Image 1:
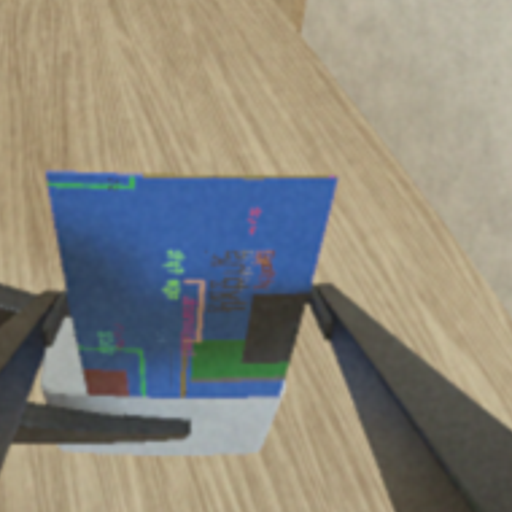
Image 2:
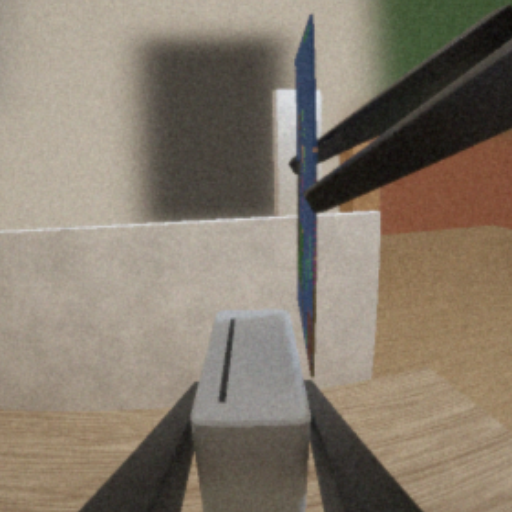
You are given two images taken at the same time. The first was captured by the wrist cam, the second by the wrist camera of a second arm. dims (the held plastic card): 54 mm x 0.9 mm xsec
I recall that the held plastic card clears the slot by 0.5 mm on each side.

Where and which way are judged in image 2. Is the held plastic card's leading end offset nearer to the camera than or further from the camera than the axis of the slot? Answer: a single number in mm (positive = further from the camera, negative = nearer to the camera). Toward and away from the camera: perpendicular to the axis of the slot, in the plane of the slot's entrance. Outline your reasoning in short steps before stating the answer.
Image 2: tip at (304, 331), slot at (228, 352)
Image 1: tip at (183, 397), slot at (162, 338)
Let g be the gap along the axis, d the offset away from image 2's camera, and s the offset to the right in image 2
s ≈ 23.1 mm
In image 2 it looks 5.0 mm out along the axis: 0.89 g + 0.45 d - 0.05 s = 5.0
In image 1 it looks 6.8 mm across the axis (right is positive): 1.0 d + 0.04 s = 6.8
Solving: g = 3.9 mm, d = 5.9 mm
Final answer: 5.9
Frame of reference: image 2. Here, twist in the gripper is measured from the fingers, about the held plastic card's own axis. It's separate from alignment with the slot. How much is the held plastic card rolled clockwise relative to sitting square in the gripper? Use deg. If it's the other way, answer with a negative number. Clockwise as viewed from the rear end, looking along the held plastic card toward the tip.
0
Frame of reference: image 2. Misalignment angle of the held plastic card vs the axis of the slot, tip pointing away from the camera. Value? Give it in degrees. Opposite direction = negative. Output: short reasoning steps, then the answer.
If it were straight, the held plastic card would be seen about 66° from end-on
It's seen about 64° from end-on
Its rear end leans 66 - 64 = 2° nearer to the camera, so its tip points further from the camera
Final answer: 2
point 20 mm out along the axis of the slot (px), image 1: (164, 300)
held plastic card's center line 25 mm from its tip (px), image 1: (185, 353)
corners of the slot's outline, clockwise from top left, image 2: (230, 318), (235, 318), (225, 401), (218, 401)
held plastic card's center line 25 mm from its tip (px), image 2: (305, 253)
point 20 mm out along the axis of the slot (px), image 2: (225, 289)
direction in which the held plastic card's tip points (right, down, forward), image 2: [0.02, 0.98, 0.17]
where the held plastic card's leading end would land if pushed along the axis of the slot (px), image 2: (304, 342)
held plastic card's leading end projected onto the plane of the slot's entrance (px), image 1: (183, 403)
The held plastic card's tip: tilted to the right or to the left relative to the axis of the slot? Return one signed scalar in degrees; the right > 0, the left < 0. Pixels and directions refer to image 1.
2
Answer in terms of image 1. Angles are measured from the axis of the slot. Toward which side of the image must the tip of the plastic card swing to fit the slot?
Left
